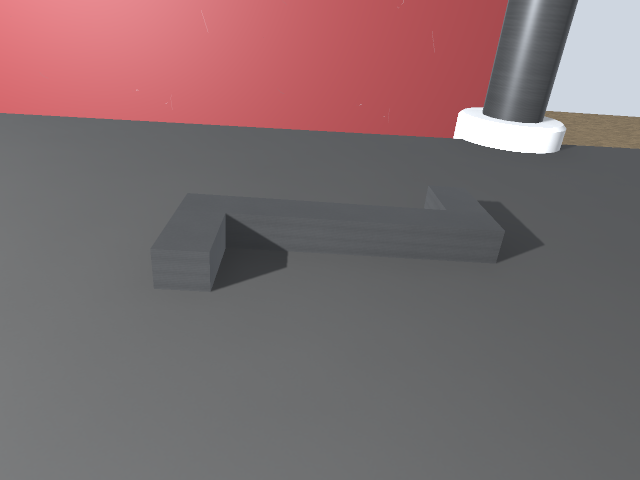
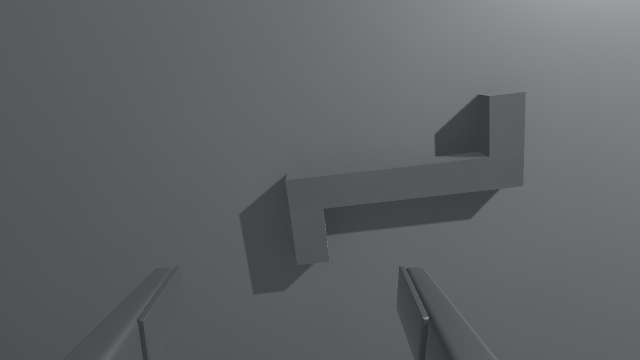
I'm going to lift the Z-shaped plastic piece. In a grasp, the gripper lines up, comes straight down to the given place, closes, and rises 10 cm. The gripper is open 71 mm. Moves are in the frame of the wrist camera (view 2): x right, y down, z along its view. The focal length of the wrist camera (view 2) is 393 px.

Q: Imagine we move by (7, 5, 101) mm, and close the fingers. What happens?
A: It's held firmly, and lifts cleanly.

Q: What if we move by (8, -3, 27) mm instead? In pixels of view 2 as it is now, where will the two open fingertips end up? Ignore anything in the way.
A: (226, 261) and (403, 261)

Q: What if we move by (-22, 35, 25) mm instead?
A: (150, 358) and (330, 357)

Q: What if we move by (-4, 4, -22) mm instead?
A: (142, 323) and (399, 322)

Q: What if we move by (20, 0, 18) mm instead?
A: (252, 274) and (439, 274)

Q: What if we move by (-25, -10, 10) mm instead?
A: (121, 250) and (321, 250)

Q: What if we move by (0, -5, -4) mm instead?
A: (178, 277) and (399, 276)

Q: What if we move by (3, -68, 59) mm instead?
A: (230, 111) and (378, 112)

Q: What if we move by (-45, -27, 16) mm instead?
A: (77, 202) and (269, 203)
